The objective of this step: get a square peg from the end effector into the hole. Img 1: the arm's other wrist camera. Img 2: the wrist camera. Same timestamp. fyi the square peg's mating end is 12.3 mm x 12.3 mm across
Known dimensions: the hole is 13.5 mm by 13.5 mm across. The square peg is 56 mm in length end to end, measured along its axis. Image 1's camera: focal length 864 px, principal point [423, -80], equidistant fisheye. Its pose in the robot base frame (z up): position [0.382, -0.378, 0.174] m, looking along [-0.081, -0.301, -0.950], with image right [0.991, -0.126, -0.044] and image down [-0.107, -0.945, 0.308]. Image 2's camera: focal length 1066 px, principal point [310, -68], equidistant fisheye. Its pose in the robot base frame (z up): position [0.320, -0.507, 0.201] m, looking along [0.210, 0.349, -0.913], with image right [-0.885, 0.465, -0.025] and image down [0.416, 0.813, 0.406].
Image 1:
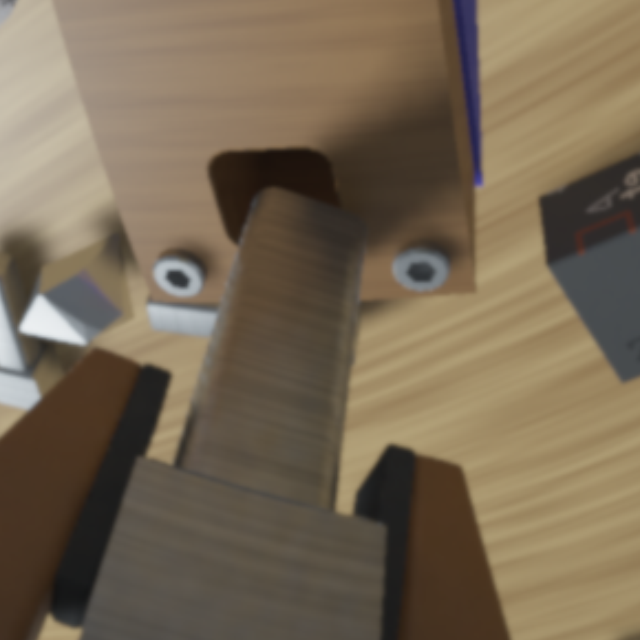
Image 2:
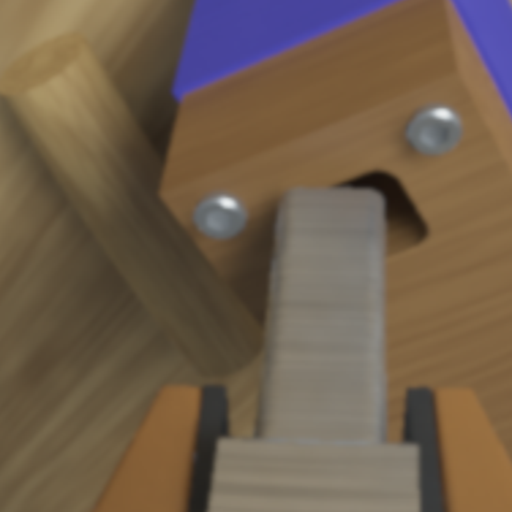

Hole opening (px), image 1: [277, 201]
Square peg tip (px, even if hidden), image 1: [301, 239]
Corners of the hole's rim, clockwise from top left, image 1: [203, 152], [326, 146], [348, 246], [232, 250]
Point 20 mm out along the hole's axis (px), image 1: [236, 329]
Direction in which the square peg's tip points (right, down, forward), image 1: [0.01, -0.29, 0.96]
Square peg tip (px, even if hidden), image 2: [331, 223]
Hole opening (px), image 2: [362, 223]
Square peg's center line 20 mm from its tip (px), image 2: [325, 346]
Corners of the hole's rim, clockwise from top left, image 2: [287, 204], [388, 164], [435, 241], [338, 277]
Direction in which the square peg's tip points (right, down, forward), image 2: [0.05, -0.43, 0.90]
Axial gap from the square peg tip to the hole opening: 0.0025 m
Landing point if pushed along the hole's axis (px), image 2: [331, 211]
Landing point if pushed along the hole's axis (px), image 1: [304, 226]
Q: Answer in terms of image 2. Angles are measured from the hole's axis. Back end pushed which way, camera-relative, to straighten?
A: Toward the camera.
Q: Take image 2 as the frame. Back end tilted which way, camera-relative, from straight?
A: Away from the camera.
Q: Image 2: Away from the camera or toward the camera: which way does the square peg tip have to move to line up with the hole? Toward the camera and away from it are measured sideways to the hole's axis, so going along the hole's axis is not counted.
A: Away
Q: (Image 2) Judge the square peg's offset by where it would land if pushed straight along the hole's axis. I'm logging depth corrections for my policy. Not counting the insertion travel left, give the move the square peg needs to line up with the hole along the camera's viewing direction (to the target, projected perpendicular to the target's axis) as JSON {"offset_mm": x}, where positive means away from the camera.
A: {"offset_mm": 2.1}
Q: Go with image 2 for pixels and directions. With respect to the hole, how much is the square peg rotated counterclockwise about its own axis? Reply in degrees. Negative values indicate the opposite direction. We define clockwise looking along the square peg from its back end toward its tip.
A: -28
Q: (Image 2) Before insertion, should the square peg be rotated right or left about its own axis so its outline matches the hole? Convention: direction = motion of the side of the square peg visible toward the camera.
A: Left
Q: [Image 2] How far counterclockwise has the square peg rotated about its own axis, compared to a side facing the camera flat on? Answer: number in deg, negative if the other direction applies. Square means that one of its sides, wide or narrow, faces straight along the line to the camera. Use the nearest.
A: +1
